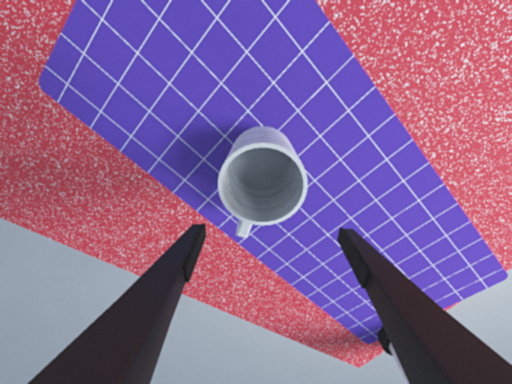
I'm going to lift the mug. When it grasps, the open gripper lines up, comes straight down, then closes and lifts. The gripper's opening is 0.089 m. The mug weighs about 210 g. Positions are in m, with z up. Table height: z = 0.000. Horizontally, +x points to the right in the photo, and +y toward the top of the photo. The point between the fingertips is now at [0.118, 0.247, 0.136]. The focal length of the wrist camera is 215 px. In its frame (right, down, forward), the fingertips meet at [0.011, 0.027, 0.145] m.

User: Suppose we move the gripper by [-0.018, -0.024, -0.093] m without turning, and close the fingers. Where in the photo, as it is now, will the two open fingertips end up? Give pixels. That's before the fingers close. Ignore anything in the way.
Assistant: [211, 198] and [291, 200]

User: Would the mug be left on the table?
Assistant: No.

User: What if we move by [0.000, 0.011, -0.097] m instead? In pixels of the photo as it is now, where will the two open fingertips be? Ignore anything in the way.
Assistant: [226, 167] and [310, 170]

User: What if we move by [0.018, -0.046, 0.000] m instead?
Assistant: [235, 279] and [351, 283]

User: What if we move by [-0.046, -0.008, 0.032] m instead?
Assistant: [114, 273] and [271, 278]

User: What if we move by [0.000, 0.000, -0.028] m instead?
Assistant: [214, 209] and [326, 212]

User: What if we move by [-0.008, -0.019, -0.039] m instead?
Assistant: [209, 221] and [310, 224]

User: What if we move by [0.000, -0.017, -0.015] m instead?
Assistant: [212, 235] and [328, 239]

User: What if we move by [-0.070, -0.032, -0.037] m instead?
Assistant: [141, 234] and [240, 237]

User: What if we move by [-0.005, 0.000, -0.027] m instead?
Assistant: [207, 209] and [320, 212]
